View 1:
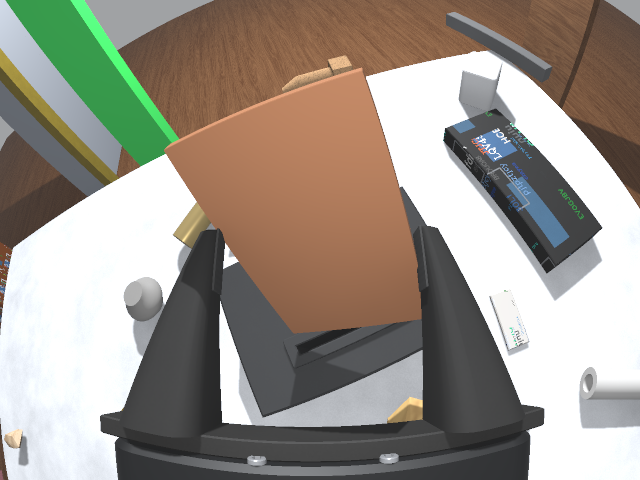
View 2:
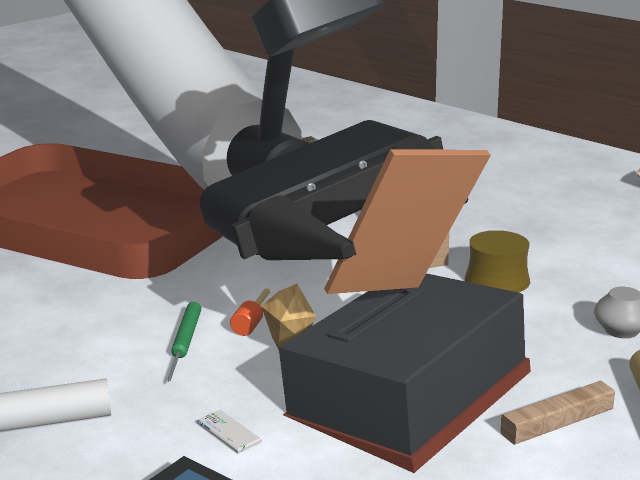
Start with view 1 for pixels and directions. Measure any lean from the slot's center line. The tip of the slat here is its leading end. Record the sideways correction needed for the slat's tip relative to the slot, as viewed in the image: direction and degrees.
Left, 13°
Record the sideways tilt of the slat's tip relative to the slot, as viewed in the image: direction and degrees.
Right, 13°
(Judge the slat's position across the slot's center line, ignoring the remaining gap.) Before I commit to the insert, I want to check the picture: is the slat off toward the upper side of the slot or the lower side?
It's off toward the lower side in the picture.
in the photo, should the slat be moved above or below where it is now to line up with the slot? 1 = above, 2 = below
1
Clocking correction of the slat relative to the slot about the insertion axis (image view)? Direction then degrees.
CCW 24 deg
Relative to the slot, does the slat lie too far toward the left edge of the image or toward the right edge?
It lies too far toward the right edge.
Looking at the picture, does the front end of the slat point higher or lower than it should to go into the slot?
lower
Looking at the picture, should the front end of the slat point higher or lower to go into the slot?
higher
